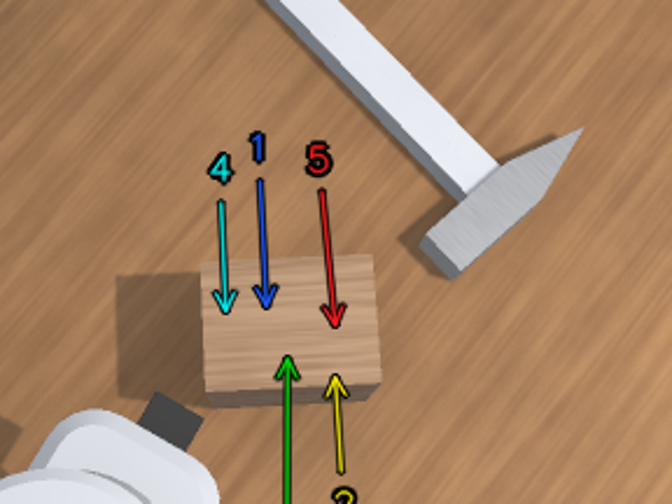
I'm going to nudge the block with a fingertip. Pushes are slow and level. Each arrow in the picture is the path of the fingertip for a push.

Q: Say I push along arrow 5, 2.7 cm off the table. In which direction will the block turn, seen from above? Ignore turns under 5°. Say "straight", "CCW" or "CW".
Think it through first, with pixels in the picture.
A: The push goes from (321, 191) to (335, 325).
In the picture, it goes mostly down.
The center of mass is at (288, 336).
The push's line passes right of the center of mass.
Pushing down, right of the center of mass, turns it clockwise.
Answer: CW
